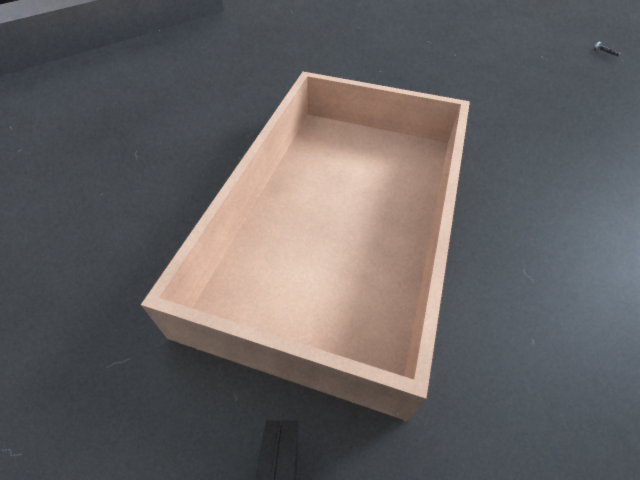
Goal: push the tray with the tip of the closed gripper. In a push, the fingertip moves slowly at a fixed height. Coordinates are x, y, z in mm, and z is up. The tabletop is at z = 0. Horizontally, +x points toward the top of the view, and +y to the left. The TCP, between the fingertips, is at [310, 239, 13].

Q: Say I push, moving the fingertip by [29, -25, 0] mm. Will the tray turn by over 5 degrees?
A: Yes.

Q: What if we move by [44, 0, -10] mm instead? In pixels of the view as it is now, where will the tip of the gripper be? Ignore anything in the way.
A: [291, 314]
